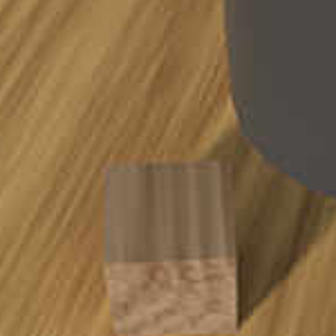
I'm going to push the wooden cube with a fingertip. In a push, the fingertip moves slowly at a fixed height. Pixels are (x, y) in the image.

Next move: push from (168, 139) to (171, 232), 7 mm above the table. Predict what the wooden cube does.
It slides along with almost no turn.
